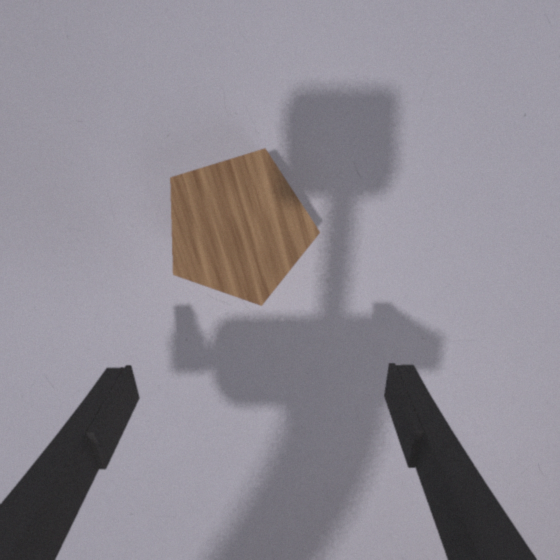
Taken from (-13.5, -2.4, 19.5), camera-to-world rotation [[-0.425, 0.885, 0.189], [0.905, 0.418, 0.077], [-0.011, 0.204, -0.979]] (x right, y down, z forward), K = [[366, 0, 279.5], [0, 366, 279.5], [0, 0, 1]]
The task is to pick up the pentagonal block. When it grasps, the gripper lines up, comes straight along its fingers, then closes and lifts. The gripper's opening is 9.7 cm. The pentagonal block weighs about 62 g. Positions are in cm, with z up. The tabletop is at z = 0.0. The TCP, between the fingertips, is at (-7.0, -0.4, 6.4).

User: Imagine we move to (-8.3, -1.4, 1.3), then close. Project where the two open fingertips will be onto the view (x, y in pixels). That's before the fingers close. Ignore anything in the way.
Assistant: (164, 307) and (353, 305)

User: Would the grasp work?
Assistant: No.
